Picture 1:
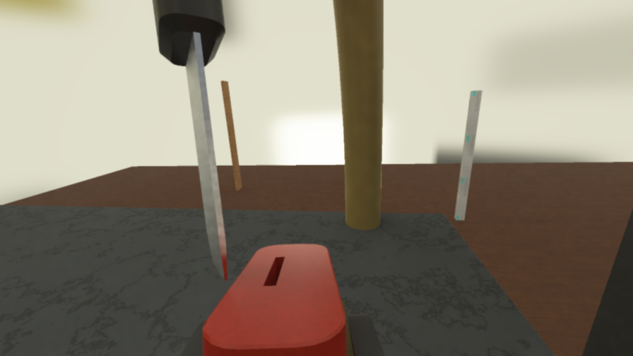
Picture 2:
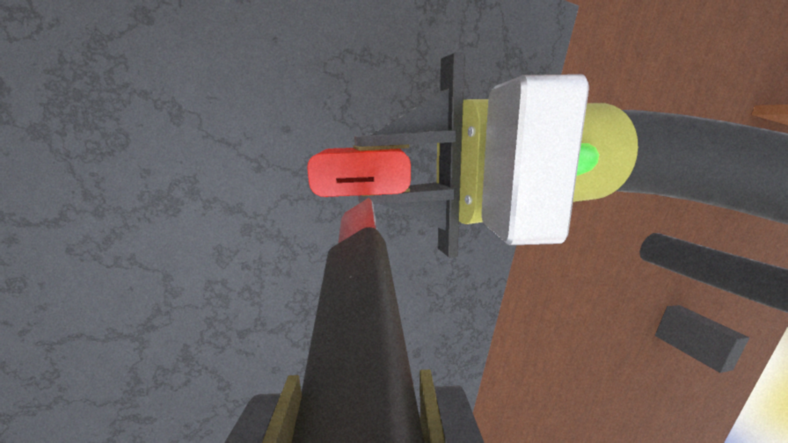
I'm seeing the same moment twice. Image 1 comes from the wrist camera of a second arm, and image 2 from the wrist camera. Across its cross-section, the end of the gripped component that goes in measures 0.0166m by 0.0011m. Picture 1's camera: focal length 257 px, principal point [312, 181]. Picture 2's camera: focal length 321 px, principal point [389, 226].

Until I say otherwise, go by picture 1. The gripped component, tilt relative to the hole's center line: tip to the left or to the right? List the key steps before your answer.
Tip at [219, 270]
50 mm back along its center line: [190, 37]
If it were straight, that would be at [211, 42]
The difference has a component of 20.7 px to the left
At about 5.07 px/mm, that's 20.7 / 5.07 = 4.1 mm
Its rear end leans asin(4.1 / 50) = 5° that way, so its tip points to the right
Answer: right
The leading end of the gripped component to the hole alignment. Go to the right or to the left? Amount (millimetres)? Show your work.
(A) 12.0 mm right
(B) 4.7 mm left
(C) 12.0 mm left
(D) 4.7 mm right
Tip at [219, 270], hole at [275, 269]
Gap along the axis ≈ 0.2 mm
Pushed straight in, it lands at [219, 271]
Its miss has a component of 56.6 px to the left
Scale that way ≈ 4.7 px/mm
Offset = 56.6 / 4.7 = 12.0 mm
Answer: A
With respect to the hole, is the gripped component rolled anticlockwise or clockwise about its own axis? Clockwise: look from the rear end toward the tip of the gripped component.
anticlockwise
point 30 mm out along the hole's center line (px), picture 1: [271, 133]
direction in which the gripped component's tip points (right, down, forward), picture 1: [0.10, 0.99, 0.06]
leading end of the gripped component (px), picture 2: [357, 205]
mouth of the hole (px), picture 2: [355, 179]
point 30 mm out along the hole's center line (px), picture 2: [350, 193]
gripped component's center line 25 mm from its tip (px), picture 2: [356, 224]
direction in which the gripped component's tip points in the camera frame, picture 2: [-0.09, -0.37, 0.92]
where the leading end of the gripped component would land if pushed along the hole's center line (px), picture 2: [357, 205]
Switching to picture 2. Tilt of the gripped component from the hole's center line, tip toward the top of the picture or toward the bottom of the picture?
up
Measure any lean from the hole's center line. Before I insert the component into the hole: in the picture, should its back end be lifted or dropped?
Lifted
